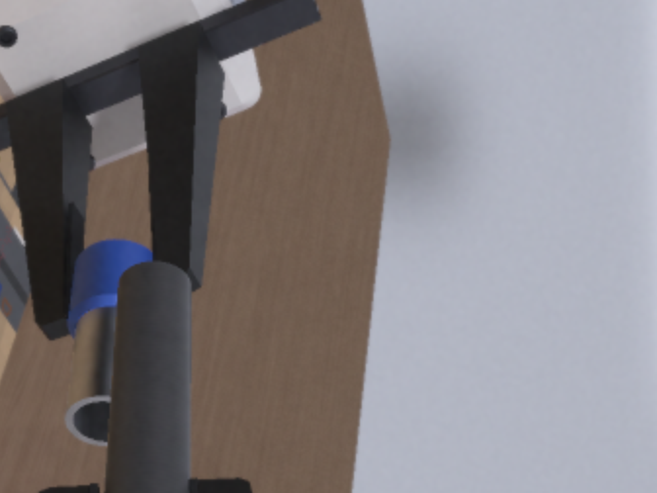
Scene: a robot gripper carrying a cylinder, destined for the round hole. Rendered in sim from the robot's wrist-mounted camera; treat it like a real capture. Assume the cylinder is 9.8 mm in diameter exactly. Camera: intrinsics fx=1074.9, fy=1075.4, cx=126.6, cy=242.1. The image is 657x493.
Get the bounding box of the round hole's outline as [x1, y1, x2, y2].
[72, 401, 137, 441]

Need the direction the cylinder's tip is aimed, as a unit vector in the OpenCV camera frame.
[0.04, -0.71, 0.70]

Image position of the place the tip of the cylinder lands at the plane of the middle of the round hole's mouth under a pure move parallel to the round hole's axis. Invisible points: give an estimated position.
(155, 274)

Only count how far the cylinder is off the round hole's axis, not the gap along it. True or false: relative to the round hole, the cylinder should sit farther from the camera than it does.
True

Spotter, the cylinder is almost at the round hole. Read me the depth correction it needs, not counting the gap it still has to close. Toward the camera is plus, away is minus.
-33.0 mm

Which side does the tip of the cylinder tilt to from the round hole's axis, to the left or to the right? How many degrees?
left, 1°
